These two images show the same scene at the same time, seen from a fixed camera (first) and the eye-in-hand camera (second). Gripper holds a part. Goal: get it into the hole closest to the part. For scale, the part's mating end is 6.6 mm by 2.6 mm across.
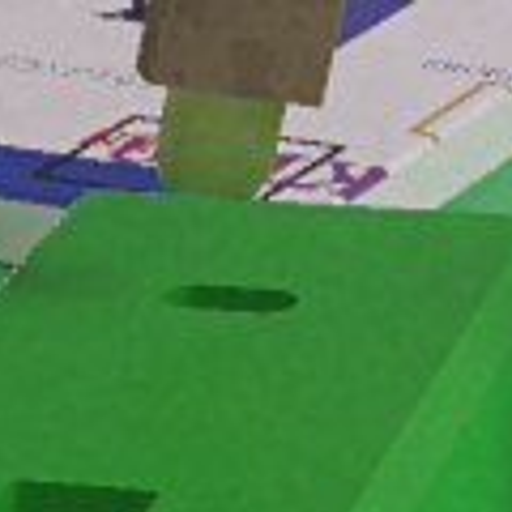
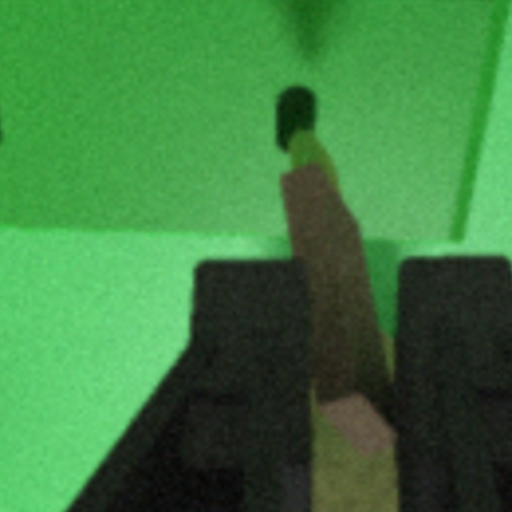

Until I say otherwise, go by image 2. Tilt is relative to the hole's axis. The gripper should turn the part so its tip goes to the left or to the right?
So the tip goes to the right.

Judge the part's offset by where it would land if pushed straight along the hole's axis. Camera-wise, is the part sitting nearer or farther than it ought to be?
nearer

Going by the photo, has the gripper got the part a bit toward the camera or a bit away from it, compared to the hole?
A bit toward the camera, 1.3 mm.

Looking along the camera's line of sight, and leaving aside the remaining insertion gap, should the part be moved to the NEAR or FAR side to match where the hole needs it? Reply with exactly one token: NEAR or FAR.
FAR

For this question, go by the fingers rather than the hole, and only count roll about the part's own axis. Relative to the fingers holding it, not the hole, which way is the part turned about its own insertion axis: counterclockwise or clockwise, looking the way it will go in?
Counterclockwise

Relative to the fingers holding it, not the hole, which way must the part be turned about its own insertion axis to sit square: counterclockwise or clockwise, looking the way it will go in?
Clockwise

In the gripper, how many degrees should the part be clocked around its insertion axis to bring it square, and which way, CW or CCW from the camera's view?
22° CW

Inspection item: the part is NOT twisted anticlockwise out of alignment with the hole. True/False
False

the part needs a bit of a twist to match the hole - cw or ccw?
cw

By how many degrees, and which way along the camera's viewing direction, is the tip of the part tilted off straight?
12° toward the camera

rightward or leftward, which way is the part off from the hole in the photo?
rightward

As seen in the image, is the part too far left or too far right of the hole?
Too far right

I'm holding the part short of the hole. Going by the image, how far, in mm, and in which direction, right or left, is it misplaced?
1.2 mm, right
